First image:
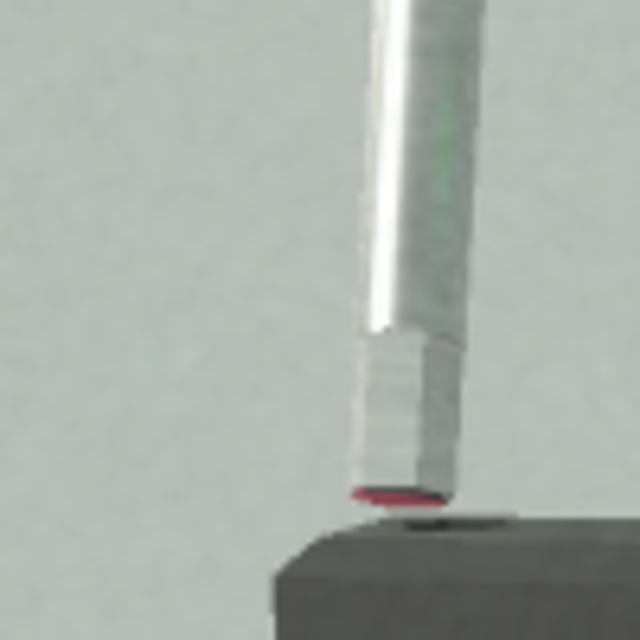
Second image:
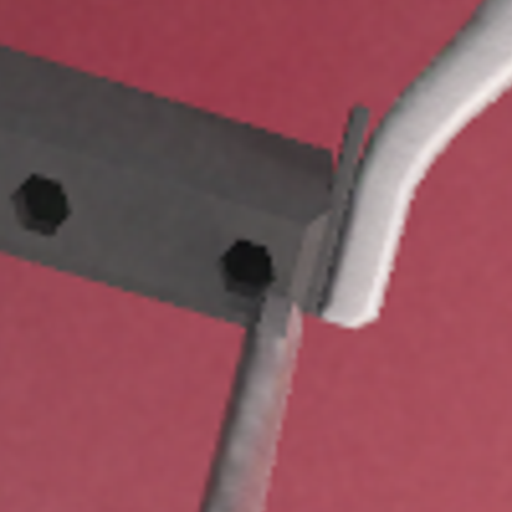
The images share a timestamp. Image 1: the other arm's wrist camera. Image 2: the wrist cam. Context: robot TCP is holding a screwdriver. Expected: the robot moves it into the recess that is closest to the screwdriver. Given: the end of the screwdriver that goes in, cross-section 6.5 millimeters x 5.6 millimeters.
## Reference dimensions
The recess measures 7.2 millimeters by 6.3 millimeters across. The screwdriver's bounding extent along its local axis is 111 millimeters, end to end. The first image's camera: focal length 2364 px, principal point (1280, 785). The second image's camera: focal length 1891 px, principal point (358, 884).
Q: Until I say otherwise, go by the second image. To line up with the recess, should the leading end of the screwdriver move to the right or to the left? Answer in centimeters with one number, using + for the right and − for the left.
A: -0.4
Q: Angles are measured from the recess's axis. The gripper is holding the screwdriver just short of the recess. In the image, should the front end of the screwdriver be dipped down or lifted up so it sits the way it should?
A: down
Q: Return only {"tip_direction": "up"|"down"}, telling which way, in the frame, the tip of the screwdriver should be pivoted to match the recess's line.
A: {"tip_direction": "down"}
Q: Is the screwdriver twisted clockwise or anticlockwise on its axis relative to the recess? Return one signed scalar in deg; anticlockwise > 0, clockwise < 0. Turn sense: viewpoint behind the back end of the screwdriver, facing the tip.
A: 4.7
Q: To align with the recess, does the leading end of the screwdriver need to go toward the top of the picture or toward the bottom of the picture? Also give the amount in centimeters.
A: 0.5 cm up
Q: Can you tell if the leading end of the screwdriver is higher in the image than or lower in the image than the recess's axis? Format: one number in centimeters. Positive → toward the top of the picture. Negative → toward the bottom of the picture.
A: -0.5
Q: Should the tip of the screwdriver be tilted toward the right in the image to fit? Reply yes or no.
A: no
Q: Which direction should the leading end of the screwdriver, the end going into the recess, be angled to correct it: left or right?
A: left
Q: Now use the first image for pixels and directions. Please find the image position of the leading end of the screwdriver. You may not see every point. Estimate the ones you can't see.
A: (401, 501)
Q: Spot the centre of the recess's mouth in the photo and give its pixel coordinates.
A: (459, 524)
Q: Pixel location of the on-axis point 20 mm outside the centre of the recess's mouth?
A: (440, 181)
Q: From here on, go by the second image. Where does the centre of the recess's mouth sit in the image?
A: (246, 269)
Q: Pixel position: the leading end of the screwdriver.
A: (276, 315)
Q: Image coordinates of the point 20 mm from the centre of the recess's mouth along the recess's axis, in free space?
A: (237, 303)
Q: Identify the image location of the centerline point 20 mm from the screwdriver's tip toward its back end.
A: (255, 403)
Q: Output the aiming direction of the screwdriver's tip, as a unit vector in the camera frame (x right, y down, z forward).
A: [0.09, -0.70, 0.71]
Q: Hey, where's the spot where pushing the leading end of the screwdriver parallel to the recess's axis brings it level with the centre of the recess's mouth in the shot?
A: (277, 314)
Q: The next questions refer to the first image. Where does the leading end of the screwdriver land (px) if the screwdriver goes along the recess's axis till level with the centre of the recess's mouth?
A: (402, 516)
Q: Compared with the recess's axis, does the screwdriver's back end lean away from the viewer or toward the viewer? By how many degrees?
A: 16.3° away
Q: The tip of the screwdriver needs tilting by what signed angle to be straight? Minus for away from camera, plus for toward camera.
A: -16.3°
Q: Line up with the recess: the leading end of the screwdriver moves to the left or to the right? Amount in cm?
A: 0.3 cm right
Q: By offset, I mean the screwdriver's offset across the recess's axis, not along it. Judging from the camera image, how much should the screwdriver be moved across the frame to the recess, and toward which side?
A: 3 mm toward the right
